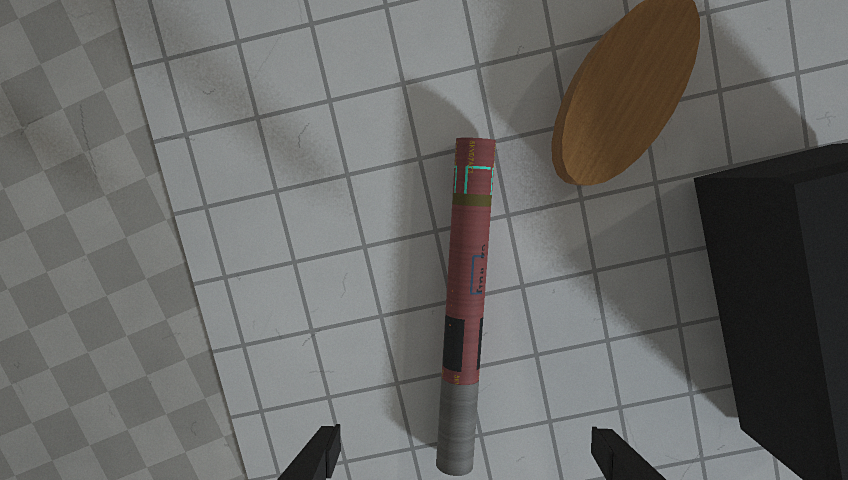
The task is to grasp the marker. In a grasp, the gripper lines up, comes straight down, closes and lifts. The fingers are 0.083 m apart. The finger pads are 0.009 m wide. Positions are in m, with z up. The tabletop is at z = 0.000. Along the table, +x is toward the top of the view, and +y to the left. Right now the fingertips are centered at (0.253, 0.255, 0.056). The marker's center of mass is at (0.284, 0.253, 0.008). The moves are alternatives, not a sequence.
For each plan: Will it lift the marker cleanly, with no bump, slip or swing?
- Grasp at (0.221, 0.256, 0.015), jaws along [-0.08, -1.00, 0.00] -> No
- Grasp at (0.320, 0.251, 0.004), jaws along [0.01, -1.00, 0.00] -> Yes
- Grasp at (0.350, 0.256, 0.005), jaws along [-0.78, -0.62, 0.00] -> No
